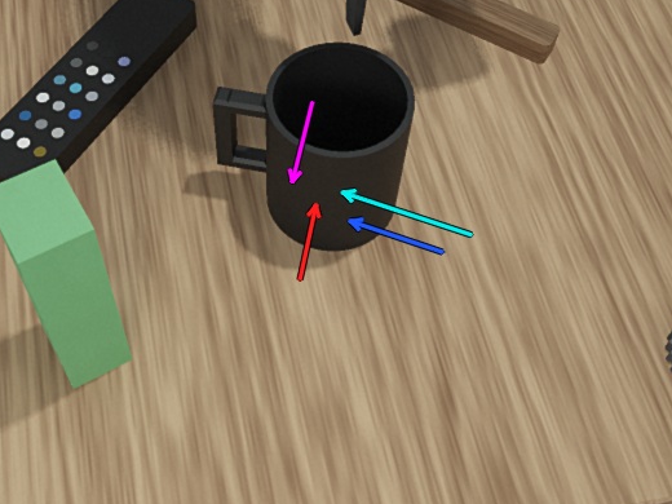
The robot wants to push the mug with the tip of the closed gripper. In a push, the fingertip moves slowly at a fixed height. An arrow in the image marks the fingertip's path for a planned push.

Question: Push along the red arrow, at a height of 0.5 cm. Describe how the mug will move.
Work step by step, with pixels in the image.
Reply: The push goes from (300, 278) to (315, 205).
In the image, it goes mostly up.
The center of mass is at (323, 155). Projected to the push's height, it's at (320, 189).
The push's line passes through the center of mass.
Pushing up, through the center of mass, slides it with almost no turn.
Answer: It slides along with almost no turn.
